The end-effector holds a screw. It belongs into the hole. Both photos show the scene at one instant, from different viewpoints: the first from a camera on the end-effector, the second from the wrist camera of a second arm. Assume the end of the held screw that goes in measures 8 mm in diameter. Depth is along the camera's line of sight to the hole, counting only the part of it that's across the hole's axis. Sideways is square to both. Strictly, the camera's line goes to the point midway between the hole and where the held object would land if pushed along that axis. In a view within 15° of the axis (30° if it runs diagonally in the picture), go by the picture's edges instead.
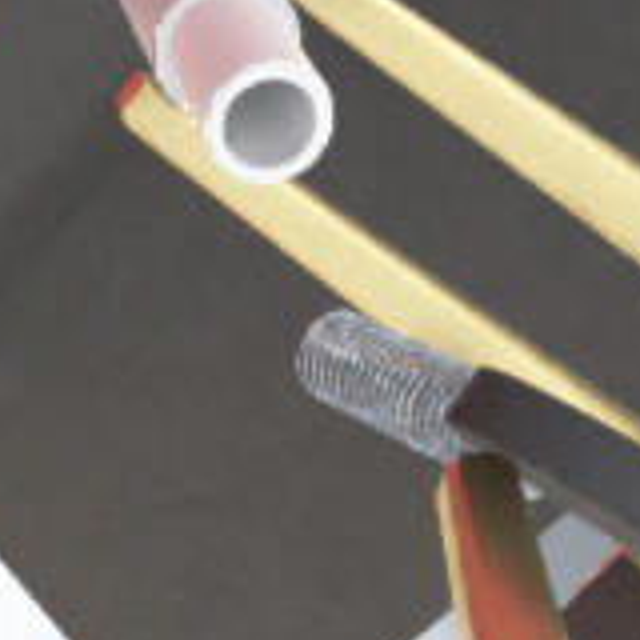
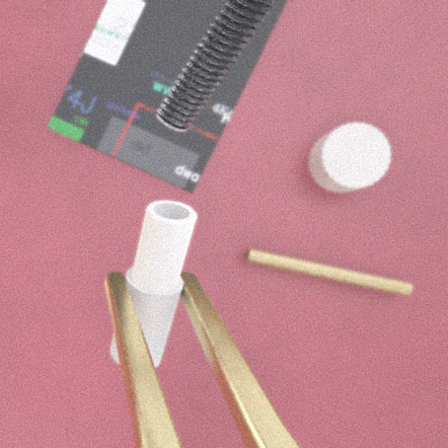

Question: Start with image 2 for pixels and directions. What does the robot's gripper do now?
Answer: Swing the screw's tail end 21° left, pivoting on its tip. Shift the screw 4.8 mm right and 10.1 mm farther from the camera. Then slide it straight in.
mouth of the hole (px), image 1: (269, 124)
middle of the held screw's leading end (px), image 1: (333, 353)
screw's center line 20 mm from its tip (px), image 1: (472, 421)
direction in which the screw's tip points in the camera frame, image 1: [-0.40, -0.33, 0.86]
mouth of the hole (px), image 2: (171, 211)
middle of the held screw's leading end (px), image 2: (170, 122)
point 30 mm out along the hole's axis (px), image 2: (202, 88)
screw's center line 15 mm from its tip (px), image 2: (216, 54)
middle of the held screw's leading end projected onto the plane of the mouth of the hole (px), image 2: (147, 226)
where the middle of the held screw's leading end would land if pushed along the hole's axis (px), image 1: (272, 232)
